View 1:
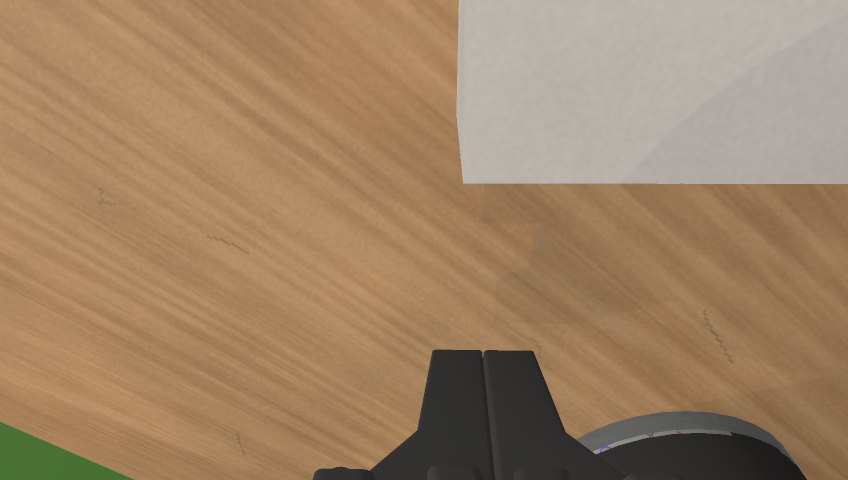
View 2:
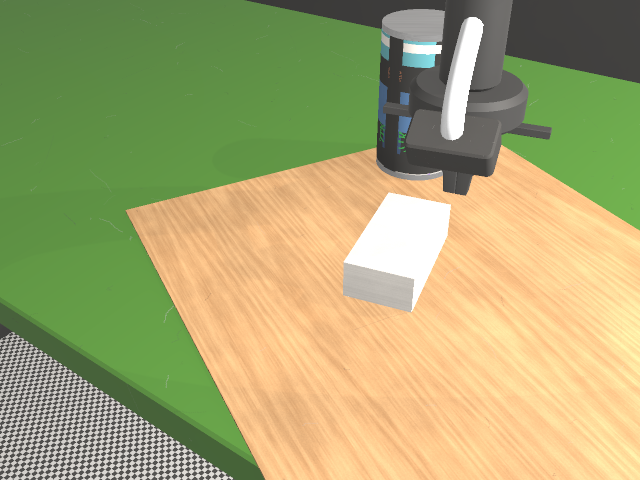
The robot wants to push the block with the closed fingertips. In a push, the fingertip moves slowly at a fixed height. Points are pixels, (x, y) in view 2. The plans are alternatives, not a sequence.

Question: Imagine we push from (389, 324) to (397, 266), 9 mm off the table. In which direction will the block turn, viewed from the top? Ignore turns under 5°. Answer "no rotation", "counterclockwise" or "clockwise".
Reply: no rotation

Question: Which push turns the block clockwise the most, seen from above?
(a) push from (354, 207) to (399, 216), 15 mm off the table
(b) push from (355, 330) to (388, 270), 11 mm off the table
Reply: (a)

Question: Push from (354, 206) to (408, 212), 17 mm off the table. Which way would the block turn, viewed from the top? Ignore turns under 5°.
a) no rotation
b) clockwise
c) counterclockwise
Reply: b

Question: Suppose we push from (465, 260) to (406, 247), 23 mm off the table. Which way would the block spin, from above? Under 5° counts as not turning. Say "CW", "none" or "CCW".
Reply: CW
